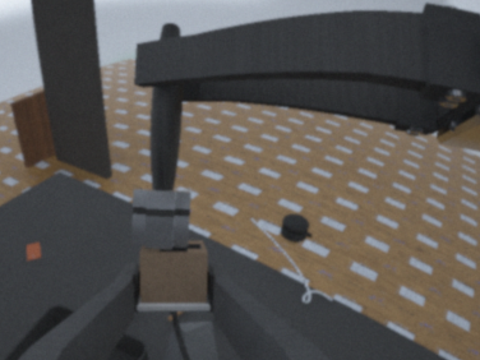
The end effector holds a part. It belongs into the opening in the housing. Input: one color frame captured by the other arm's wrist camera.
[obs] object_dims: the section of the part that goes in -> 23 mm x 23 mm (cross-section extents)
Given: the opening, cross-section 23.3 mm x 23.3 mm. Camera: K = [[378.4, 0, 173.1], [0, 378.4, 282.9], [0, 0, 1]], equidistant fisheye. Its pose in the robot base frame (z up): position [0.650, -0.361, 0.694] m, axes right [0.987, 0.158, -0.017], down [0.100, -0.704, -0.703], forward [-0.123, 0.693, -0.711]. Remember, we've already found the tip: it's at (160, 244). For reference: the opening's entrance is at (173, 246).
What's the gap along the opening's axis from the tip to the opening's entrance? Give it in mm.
0.8 mm
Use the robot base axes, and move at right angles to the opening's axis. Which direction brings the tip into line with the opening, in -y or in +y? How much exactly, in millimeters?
Hard to tell from this view: probably between 5.0 mm -y and 5.0 mm +y. A closer look or another angle would help.
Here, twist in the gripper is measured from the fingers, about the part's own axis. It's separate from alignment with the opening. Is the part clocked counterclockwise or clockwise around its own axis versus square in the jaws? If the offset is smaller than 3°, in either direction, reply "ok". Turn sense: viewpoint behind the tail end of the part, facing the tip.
counterclockwise
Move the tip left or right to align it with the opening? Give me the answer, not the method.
right
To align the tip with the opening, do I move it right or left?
right
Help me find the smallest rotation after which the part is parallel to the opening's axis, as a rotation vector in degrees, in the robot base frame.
[2, -2, 1]
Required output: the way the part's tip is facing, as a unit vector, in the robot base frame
[0.02, -0.49, -0.87]
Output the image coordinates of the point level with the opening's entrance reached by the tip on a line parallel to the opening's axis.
(160, 246)
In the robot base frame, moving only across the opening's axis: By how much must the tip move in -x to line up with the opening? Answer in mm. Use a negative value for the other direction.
-5.4
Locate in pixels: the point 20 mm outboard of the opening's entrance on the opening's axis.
(173, 198)
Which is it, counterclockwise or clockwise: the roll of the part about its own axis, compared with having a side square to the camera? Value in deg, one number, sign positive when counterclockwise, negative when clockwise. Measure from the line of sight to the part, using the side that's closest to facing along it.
-3.7
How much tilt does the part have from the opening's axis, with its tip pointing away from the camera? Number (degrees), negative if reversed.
-1.1
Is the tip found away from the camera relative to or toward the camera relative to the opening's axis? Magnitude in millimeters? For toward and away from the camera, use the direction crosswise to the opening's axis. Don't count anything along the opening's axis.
Hard to tell from this view: somewhere between 7.0 mm toward and 5.0 mm away. A closer look or another angle would help.
